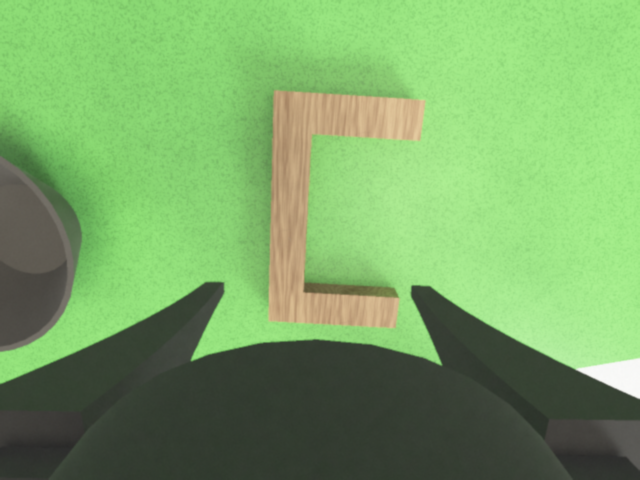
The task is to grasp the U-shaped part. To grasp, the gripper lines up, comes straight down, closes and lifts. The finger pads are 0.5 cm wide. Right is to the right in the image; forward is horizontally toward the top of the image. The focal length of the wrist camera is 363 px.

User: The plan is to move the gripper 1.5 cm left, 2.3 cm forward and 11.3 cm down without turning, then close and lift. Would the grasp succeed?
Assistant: Yes
